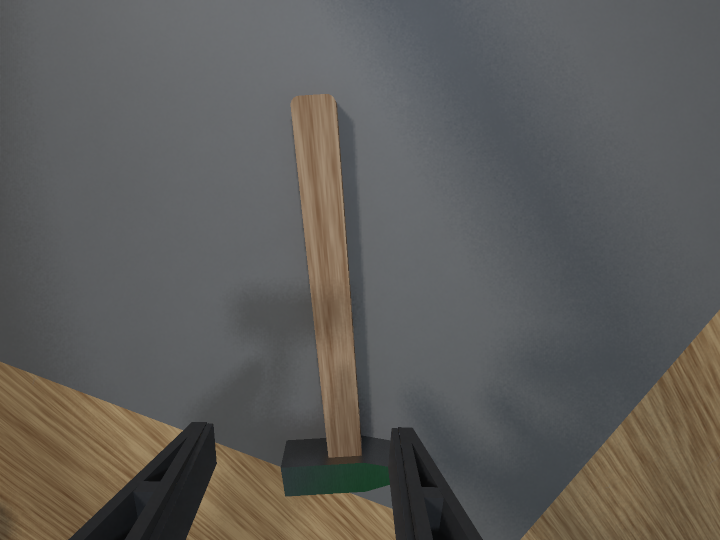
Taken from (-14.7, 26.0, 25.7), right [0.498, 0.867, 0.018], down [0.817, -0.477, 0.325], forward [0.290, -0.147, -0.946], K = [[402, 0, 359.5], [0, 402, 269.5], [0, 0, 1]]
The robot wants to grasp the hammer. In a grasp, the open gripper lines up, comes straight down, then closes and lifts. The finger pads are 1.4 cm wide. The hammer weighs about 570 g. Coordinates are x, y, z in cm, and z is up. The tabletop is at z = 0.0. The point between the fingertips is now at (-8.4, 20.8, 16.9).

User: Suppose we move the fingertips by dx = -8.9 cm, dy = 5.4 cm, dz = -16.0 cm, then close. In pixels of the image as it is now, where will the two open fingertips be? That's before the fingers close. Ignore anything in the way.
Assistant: (289, 84) and (373, 89)

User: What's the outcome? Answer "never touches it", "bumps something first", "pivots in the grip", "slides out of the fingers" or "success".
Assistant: slides out of the fingers
